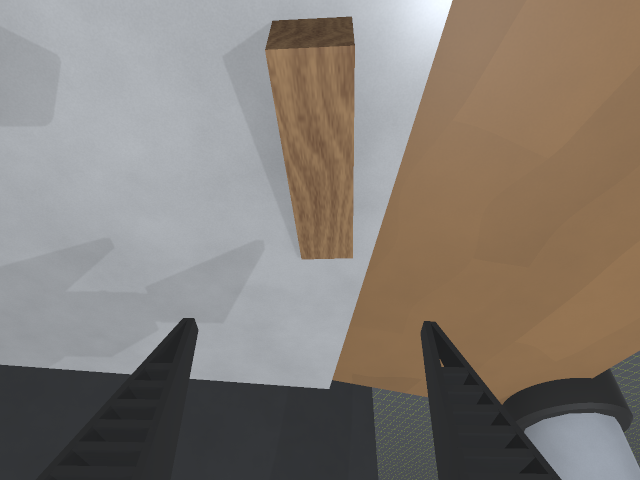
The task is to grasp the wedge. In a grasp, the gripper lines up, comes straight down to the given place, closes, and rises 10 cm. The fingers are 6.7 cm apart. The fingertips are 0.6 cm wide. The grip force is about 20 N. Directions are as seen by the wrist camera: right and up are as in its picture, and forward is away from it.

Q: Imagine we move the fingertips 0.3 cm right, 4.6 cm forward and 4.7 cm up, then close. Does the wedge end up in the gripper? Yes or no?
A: No

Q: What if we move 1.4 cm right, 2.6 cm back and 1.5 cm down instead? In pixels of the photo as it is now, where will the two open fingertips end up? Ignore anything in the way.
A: (222, 407) and (505, 411)

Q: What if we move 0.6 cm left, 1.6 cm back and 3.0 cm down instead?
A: (154, 449) and (412, 453)
